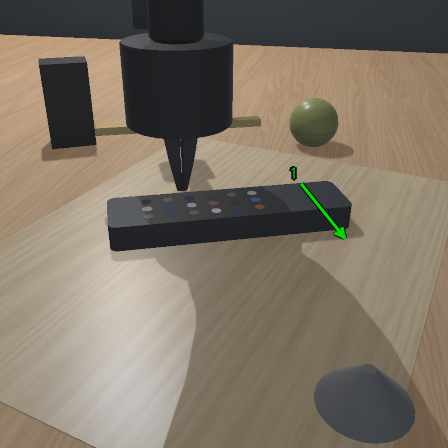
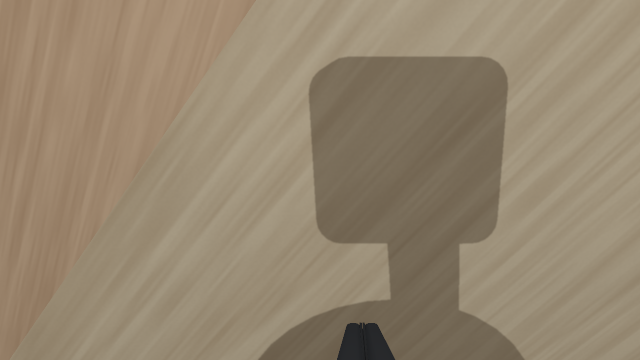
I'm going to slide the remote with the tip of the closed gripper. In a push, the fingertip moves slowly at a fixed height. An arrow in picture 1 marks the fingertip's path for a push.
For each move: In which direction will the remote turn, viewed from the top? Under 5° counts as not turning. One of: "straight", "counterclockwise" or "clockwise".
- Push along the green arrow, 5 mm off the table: clockwise
